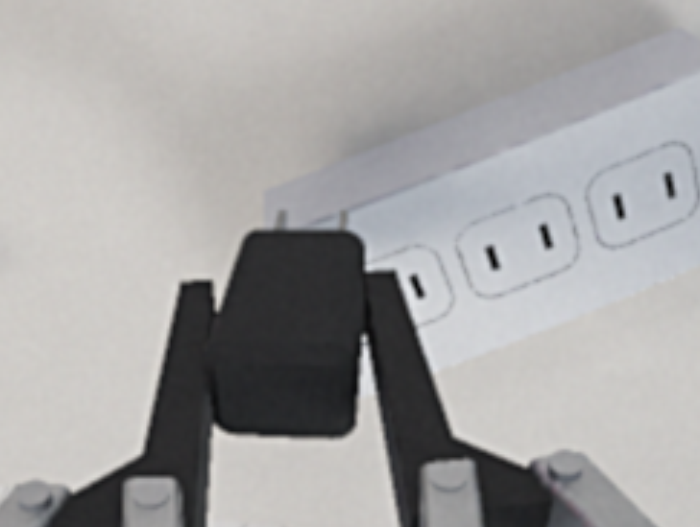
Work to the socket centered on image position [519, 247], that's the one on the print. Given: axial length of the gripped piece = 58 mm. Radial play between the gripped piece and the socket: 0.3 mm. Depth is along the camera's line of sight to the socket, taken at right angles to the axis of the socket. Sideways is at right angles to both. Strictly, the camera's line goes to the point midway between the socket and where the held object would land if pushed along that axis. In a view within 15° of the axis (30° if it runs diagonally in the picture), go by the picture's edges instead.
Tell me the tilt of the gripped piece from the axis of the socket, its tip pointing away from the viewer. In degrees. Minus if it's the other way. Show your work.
Tip at (313, 223)
50 mm back along its center line: (285, 370)
If it were straight, that would be at (332, 376)
The difference has a component of 17.8 px toward the viewer
At about 5.02 px/mm, that's 17.8 / 5.02 = 3.5 mm
Its rear end leans asin(3.5 / 50) = 4° that way, so its tip points away from the viewer
Final answer: 4
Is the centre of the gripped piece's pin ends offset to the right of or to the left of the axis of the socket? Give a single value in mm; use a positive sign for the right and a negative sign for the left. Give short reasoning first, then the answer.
Tip at (313, 223), socket at (519, 247)
Gap along the axis ≈ 1.2 mm
Pushed straight in, it lands at (313, 220)
Its miss has a component of 187.7 px to the left
Scale that way ≈ 4.71 px/mm
Offset = 187.7 / 4.71 = 39.9 mm
Final answer: -39.9
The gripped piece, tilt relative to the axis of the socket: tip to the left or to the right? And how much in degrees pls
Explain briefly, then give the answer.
Tip at (313, 223)
50 mm back along its center line: (285, 370)
If it were straight, that would be at (332, 376)
The difference has a component of 41.2 px to the left
At about 6.29 px/mm, that's 41.2 / 6.29 = 6.6 mm
Its rear end leans asin(6.6 / 50) = 8° that way, so its tip points to the right
Final answer: 8 deg right
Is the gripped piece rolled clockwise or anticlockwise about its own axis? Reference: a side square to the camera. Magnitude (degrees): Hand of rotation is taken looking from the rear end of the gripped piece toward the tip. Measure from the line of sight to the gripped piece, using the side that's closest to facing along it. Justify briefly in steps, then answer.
Across its tip, its midline runs from (279, 223) to (348, 223)
Square to the camera, that would run from (280, 216) to (347, 229)
So it's rolled about 12° anticlockwise
Final answer: 12 deg anticlockwise
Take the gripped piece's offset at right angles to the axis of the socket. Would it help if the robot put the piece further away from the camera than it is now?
Yes
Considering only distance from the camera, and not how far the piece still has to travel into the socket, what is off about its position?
It is too close to the camera
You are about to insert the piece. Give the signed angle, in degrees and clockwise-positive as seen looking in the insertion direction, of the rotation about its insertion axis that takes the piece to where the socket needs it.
-20°
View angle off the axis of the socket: 35 deg
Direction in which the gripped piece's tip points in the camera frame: [0.12, -0.38, 0.92]
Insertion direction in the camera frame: [-0.03, -0.40, 0.91]
